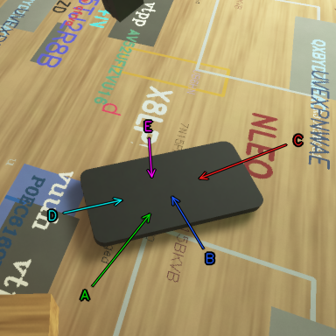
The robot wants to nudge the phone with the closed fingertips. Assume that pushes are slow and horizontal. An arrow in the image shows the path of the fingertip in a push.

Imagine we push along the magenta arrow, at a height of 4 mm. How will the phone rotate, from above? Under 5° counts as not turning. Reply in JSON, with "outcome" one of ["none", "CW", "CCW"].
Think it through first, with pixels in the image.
The push goes from (149, 138) to (151, 176).
In the image, it goes mostly down.
The center of mass is at (168, 189).
The push's line passes left of the center of mass.
Pushing down, left of the center of mass, turns it counterclockwise.
Answer: {"outcome": "CCW"}
